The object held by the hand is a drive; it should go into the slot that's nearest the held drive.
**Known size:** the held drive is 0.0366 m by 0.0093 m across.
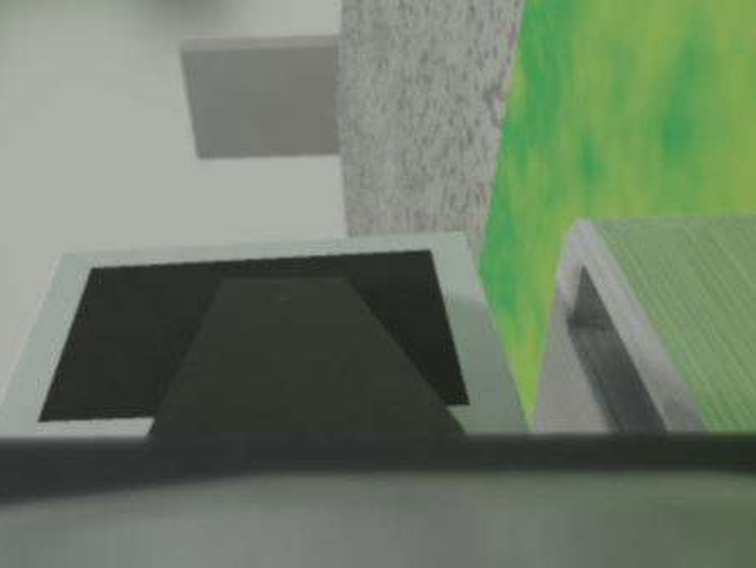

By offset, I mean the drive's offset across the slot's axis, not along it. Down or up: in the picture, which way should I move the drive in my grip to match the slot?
down
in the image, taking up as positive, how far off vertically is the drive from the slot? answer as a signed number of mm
+6.8 mm
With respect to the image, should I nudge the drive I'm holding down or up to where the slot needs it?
down
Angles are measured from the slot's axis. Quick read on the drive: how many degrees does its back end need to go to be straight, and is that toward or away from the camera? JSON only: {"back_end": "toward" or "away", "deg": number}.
{"back_end": "toward", "deg": 3}
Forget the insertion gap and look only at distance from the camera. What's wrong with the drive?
Too far from the camera.
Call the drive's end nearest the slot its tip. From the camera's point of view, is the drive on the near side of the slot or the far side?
The far side.
